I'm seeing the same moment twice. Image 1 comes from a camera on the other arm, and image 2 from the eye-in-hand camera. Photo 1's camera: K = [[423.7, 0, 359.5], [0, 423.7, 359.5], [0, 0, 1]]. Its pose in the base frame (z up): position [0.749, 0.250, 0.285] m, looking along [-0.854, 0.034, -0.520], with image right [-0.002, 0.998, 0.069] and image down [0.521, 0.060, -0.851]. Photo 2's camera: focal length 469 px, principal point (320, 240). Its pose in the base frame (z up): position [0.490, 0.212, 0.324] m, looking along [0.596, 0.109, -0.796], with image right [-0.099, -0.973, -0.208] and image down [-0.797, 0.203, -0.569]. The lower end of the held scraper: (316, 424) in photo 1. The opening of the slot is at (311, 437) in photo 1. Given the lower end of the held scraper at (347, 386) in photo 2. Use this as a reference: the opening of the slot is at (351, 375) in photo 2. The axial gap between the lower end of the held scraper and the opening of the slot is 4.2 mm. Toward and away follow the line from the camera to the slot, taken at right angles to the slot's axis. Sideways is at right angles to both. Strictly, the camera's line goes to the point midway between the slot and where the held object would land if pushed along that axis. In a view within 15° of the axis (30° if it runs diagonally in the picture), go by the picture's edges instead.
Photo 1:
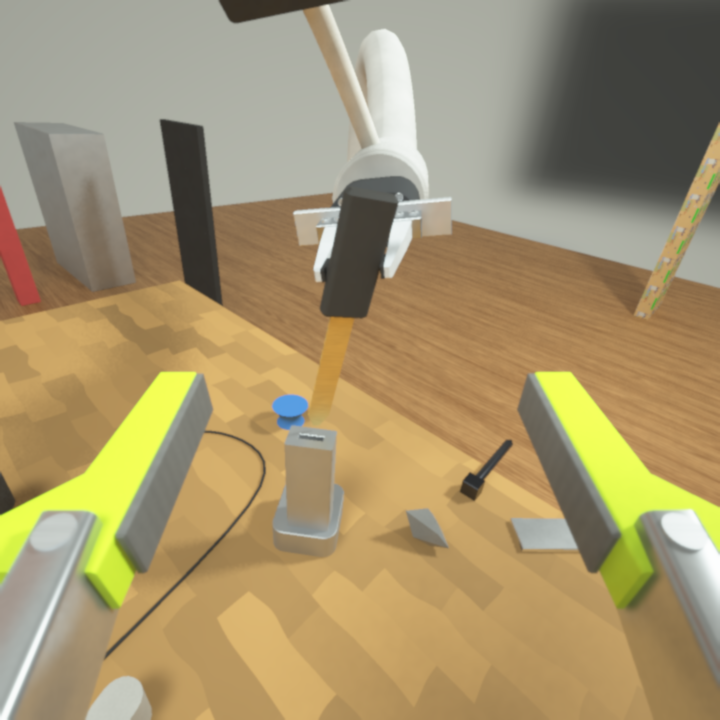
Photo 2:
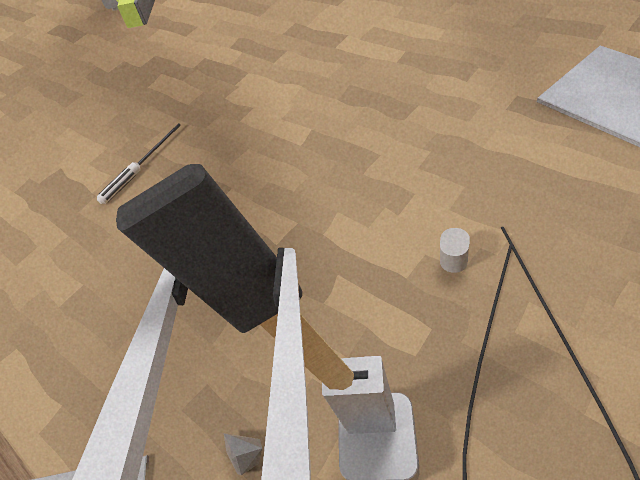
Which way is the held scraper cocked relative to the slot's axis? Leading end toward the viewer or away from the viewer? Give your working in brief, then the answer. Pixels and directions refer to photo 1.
Leading end at (316, 424)
50 mm back along its center line: (333, 354)
If it were straight, that would be at (317, 350)
The difference has a component of 2.9 px toward the viewer
At about 0.99 px/mm, that's 2.9 / 0.99 = 2.9 mm
Its top leans asin(2.9 / 50) = 3° that way, so its leading end points away from the viewer
=> Away

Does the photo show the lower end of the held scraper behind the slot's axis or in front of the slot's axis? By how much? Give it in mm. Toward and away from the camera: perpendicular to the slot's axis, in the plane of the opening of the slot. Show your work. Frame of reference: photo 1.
Photo 1: leading end at (316, 424), slot at (311, 437)
Photo 2: leading end at (347, 386), slot at (351, 375)
Let g be the gap along the axis, d the offset away from photo 1's camera, and s the offset to the right in photo 1
s ≈ 2.7 mm
In photo 1 it looks 7.1 mm out along the axis: 0.74 g + 0.67 d = 7.1
In photo 2 it looks -3.5 mm out along the axis: 0.36 g - 0.92 d + 0.18 s = -3.5
Solving: g = 4.2 mm, d = 6.0 mm
=> Behind, 6.0 mm

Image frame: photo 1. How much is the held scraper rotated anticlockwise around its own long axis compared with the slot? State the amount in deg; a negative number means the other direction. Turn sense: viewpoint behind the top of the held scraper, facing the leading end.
24

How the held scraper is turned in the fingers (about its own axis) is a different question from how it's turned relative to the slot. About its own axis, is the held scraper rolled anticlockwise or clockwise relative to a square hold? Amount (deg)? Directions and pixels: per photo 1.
Anticlockwise, 25 degrees

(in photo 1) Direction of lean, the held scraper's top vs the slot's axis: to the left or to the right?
Right

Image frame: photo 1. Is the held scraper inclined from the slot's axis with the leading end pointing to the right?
No
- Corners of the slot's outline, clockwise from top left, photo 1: (299, 433), (324, 437), (323, 441), (298, 438)
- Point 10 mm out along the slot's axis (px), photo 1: (311, 423)
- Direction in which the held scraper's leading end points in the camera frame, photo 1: [-0.23, 0.81, 0.55]
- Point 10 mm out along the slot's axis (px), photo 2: (348, 367)
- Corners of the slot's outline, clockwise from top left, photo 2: (335, 372), (367, 370), (368, 378), (336, 380)
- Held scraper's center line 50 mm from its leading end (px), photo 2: (301, 340)
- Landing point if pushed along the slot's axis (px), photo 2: (349, 390)
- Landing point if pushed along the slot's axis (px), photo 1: (316, 430)

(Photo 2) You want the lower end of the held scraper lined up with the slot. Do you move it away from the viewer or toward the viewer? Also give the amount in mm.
Away, 5.3 mm

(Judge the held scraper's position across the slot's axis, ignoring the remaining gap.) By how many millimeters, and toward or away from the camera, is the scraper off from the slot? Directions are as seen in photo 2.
5.3 mm toward the camera.
